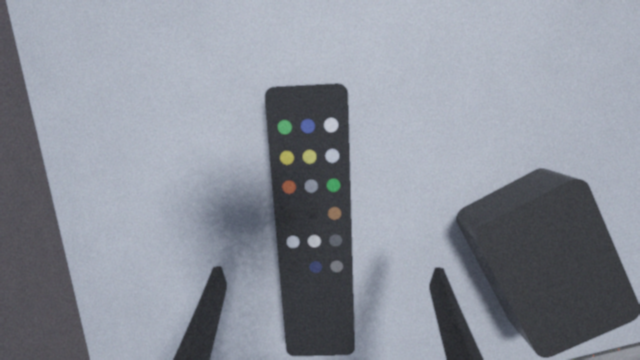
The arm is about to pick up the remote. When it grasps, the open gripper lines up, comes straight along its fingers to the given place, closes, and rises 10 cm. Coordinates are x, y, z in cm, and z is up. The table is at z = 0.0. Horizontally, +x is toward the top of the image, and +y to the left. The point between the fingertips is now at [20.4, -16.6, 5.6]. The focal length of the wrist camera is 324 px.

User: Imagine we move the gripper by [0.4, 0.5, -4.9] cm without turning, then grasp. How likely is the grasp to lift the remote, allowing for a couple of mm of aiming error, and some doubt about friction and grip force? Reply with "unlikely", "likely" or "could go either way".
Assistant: likely

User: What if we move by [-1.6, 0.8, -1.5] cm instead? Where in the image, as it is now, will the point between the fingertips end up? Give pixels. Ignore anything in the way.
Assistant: [310, 288]

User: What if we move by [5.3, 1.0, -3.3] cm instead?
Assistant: [308, 147]
